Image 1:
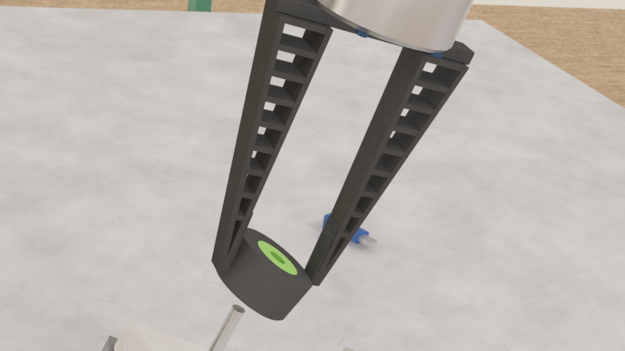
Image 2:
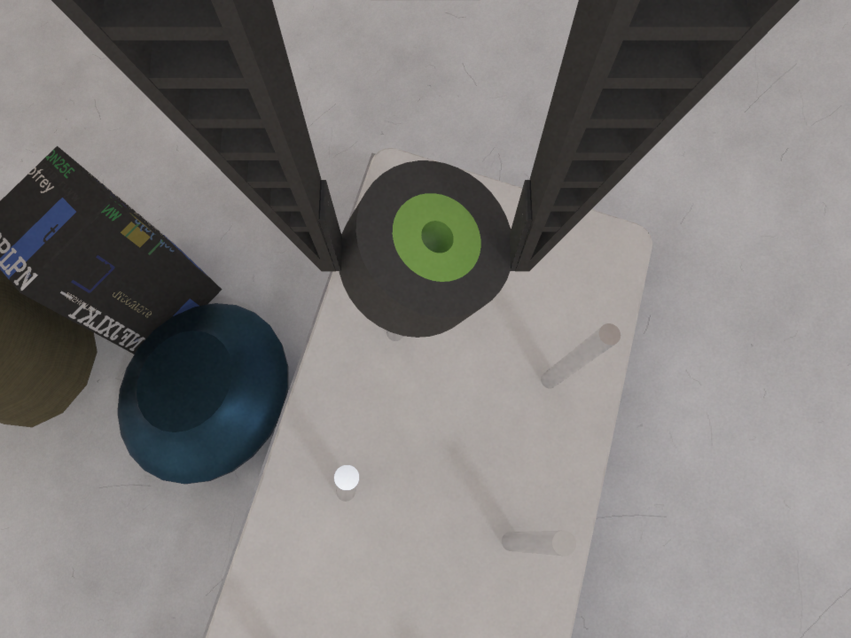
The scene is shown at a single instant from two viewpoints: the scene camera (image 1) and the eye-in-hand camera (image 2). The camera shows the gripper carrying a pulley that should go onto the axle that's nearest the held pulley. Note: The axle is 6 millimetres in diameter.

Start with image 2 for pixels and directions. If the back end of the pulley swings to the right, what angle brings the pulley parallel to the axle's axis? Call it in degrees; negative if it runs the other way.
-13

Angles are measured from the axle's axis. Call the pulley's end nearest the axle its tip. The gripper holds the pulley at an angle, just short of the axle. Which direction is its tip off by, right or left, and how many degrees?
Left, 13 degrees

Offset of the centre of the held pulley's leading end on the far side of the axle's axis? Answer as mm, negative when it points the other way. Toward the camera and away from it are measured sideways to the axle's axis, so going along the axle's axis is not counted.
-1.7

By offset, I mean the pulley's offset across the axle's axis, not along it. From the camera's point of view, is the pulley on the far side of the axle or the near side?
The near side
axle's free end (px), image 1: (238, 308)
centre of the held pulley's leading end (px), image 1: (249, 291)
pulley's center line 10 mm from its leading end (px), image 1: (264, 273)
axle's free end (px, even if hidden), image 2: (410, 272)
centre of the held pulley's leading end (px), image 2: (411, 264)
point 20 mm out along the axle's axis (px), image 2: (418, 244)
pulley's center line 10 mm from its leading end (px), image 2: (424, 250)
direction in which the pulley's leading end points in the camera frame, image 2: [-0.33, 0.26, 0.91]
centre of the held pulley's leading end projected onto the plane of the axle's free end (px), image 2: (407, 278)
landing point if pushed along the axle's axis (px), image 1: (238, 310)
